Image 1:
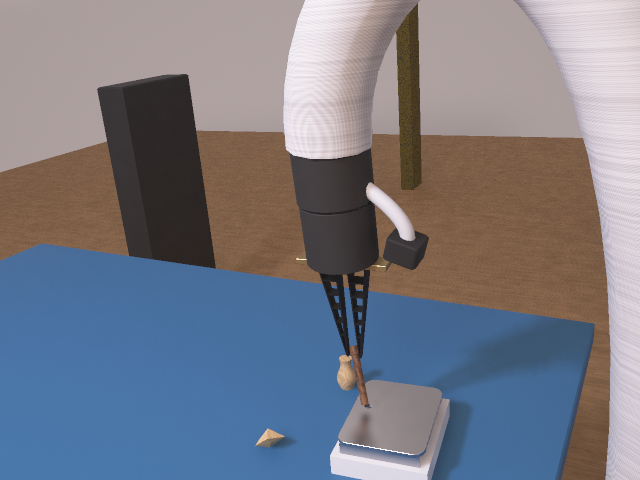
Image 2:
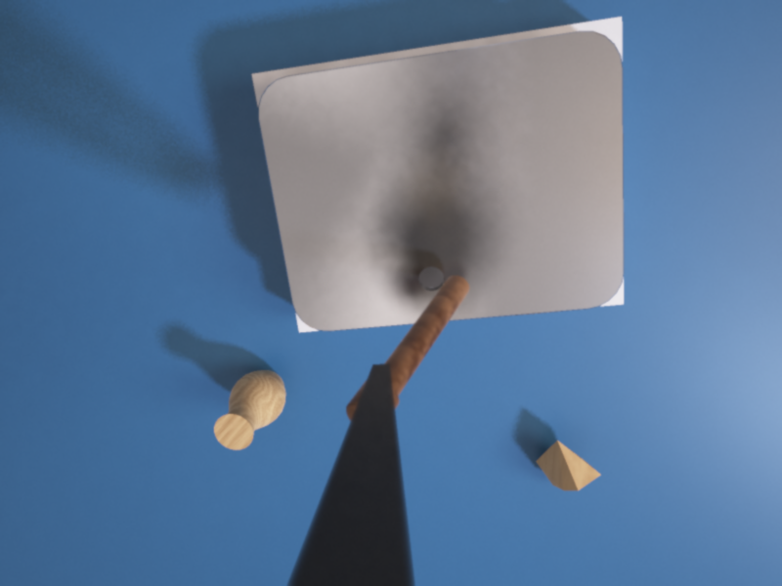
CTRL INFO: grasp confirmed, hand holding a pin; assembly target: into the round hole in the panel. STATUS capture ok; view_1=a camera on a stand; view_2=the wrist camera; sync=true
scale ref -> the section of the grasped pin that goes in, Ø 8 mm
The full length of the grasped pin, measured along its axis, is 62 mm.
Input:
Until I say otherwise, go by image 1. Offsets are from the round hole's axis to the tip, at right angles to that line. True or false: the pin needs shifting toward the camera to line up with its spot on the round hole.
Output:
False
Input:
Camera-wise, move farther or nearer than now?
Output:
Farther
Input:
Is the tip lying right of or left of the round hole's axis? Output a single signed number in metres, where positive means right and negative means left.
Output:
-0.004
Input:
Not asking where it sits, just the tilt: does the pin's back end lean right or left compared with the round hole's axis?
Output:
Left
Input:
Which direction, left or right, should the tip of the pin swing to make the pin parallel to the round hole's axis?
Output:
Left
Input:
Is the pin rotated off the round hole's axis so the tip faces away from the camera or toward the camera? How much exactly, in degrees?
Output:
30 degrees toward
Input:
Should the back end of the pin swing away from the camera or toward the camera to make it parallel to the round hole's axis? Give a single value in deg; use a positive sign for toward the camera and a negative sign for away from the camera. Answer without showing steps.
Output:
30
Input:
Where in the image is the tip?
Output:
[365, 404]
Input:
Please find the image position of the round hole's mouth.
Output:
[368, 406]
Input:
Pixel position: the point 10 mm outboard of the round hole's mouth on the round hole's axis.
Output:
[368, 397]
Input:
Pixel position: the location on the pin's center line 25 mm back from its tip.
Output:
[360, 380]
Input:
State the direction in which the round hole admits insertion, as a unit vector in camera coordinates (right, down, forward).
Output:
[0.08, 0.94, 0.34]
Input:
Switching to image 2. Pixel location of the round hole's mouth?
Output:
[431, 278]
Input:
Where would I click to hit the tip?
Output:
[459, 284]
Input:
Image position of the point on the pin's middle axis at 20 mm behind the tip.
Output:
[433, 319]
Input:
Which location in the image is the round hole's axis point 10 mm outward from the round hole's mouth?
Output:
[430, 286]
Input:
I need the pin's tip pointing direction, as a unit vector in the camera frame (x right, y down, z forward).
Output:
[0.47, -0.55, 0.69]
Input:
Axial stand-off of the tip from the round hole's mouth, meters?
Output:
0.008 m
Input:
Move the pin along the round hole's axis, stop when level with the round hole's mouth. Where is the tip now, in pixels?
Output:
[458, 278]
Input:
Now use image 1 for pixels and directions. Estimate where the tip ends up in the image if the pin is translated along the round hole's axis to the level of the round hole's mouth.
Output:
[365, 410]
